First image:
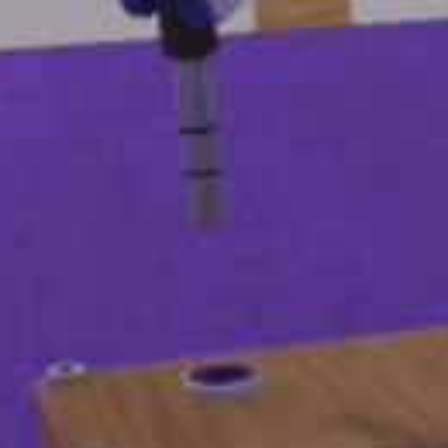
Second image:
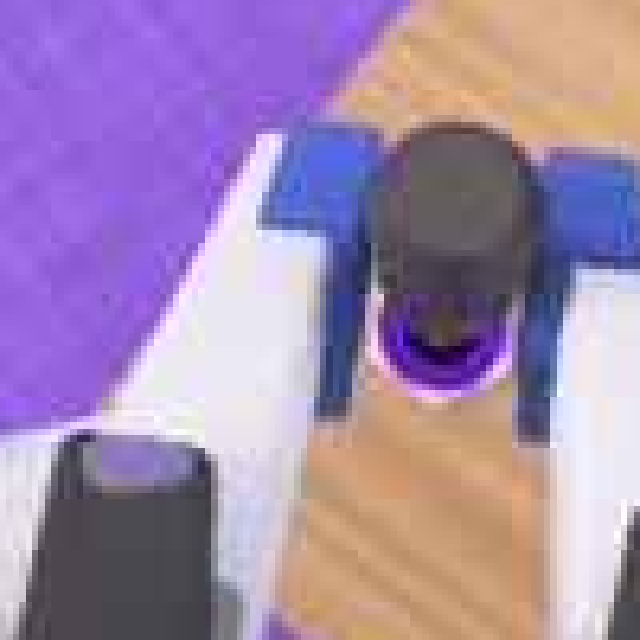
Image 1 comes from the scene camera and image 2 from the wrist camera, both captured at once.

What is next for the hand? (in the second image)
It's lined up and straight, so push it straight in.
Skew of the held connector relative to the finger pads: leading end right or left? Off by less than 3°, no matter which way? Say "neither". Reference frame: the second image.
neither
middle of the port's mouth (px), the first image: [222, 374]
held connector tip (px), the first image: [207, 224]
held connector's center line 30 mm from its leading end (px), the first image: [190, 51]
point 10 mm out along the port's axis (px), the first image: [216, 318]
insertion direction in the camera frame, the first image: [0.11, 0.99, 0.13]
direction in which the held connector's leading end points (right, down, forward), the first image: [0.11, 0.99, 0.13]
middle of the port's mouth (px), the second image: [442, 326]
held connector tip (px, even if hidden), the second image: [445, 304]
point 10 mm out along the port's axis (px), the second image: [443, 318]
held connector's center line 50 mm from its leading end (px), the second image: [453, 235]
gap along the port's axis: 26.5 mm
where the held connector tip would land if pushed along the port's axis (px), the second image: [442, 327]
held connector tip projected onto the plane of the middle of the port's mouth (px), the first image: [221, 374]
